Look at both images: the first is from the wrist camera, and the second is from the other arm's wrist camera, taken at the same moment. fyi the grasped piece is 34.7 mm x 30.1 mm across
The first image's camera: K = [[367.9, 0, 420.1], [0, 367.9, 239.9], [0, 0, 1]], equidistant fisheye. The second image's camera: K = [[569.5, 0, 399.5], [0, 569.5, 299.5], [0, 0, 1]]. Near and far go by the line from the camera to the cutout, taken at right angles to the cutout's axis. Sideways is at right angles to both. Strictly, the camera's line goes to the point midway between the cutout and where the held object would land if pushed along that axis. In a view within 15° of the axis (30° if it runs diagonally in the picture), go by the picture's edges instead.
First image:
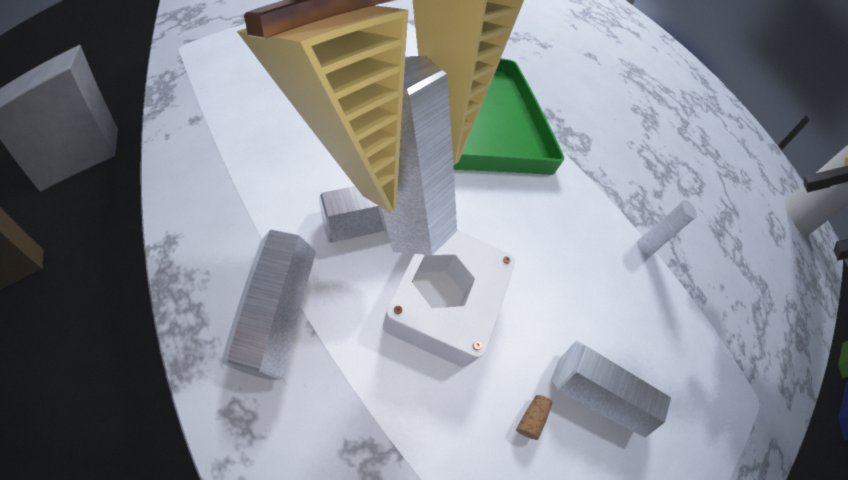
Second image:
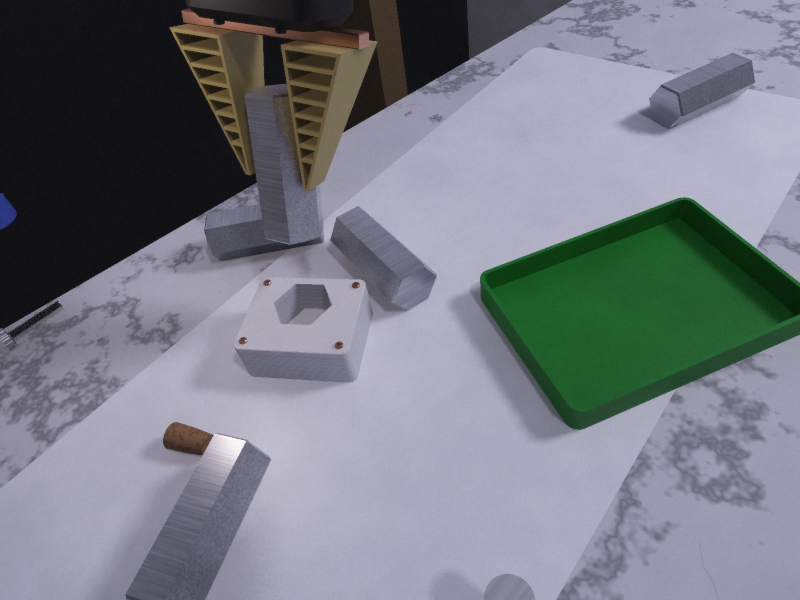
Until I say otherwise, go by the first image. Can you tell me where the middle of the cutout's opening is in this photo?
[444, 280]
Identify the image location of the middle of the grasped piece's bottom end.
[419, 229]
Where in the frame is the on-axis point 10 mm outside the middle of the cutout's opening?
[448, 272]
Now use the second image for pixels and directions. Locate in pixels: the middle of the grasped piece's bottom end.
[295, 233]
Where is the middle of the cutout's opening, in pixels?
[302, 303]
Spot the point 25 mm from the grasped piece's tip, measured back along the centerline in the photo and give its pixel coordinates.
[290, 189]
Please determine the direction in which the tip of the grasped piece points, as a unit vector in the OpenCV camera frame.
[0.01, 0.87, 0.50]
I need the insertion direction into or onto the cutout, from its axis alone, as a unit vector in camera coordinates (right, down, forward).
[0.13, 0.66, 0.74]
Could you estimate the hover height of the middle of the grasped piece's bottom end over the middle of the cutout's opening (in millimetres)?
35.9 mm
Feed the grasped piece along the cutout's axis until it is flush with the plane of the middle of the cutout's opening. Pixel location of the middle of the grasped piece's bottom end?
[310, 277]
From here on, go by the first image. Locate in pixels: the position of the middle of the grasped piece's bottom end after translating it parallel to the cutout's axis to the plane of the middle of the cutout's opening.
[408, 265]
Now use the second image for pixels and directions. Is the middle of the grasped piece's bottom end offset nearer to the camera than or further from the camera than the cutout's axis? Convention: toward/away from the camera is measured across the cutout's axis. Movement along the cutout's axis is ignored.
Further
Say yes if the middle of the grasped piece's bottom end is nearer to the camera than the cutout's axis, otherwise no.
No
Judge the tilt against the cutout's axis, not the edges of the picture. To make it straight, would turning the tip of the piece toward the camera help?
No
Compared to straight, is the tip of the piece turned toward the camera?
Yes
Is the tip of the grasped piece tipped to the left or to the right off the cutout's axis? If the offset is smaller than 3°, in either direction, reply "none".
Left
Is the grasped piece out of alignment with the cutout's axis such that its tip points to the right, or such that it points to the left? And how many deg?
Left, 12.1°
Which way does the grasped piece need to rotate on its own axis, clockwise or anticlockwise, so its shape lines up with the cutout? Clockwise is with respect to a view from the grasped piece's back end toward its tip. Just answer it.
Anticlockwise
